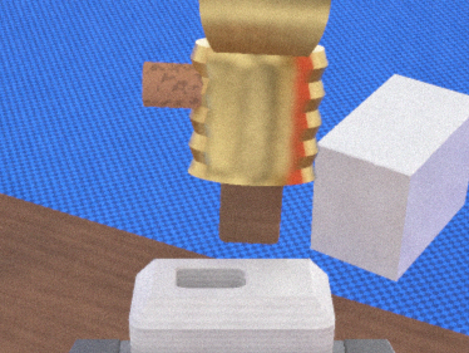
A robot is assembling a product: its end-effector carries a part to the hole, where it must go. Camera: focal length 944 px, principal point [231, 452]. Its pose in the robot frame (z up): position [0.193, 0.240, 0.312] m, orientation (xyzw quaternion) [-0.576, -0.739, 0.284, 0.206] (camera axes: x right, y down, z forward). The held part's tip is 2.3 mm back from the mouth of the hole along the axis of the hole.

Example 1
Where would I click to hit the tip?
[248, 236]

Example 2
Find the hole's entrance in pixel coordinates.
[210, 276]

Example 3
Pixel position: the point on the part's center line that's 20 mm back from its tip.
[260, 45]

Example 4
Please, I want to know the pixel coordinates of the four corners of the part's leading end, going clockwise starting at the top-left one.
[218, 228], [277, 230], [279, 245], [218, 242]

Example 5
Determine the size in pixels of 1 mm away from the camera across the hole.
4.2

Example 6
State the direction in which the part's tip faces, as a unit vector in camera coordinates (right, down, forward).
[-0.05, 0.81, 0.58]

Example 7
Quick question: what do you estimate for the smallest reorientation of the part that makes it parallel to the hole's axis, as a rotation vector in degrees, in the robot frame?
[2, 3, 0]

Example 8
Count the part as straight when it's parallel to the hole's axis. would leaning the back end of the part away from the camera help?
no

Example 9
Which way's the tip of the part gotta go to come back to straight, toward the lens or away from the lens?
Away

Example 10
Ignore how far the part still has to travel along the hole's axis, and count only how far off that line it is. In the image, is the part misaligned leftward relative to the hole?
No

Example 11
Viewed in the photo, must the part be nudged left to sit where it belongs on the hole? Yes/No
Yes

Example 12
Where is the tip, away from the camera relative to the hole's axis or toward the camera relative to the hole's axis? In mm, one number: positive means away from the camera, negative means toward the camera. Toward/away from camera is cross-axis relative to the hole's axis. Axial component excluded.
5.0

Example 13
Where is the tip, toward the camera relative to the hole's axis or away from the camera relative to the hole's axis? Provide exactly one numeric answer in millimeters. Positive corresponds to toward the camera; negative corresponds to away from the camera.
-5.0

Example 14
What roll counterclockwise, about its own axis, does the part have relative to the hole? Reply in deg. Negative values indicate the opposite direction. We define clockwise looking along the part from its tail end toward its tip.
0

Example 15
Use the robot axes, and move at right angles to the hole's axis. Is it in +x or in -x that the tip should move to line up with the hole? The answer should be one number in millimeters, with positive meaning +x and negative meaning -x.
5.8

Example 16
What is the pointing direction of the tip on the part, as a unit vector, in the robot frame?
[0.24, -0.01, -0.97]

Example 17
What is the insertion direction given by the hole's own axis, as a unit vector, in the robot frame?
[0.20, 0.03, -0.98]
